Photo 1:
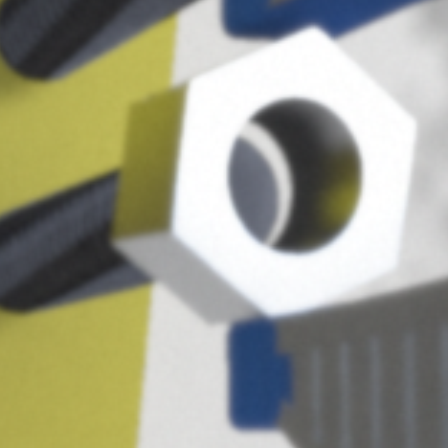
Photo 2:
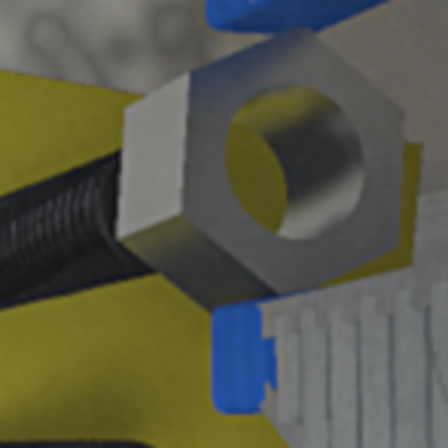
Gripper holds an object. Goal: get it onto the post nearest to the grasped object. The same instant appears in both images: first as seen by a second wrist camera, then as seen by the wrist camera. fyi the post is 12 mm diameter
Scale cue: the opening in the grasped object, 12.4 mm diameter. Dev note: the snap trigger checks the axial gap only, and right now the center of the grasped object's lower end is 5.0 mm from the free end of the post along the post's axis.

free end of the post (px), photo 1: [223, 197]
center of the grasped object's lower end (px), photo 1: [223, 191]
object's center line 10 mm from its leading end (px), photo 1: [294, 176]
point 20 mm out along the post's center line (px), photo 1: [371, 150]
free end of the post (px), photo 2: [158, 205]
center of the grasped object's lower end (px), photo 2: [222, 191]
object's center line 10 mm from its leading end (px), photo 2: [293, 161]
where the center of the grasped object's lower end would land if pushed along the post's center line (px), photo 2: [190, 200]
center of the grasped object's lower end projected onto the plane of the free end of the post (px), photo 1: [191, 202]
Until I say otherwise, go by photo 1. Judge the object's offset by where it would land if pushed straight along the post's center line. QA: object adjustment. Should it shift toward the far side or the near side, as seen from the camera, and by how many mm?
Far side, 3.1 mm
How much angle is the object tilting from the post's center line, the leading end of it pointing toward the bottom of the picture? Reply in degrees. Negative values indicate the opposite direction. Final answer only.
-3.3
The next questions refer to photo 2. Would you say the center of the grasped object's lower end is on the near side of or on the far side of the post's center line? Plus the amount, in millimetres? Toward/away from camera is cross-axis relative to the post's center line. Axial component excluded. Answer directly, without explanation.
3.1 mm to the far side
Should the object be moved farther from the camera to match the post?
No
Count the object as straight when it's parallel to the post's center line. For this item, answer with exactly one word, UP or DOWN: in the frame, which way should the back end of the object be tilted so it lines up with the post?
DOWN
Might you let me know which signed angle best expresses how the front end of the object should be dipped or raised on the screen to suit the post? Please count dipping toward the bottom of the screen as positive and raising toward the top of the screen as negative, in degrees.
-3.3°
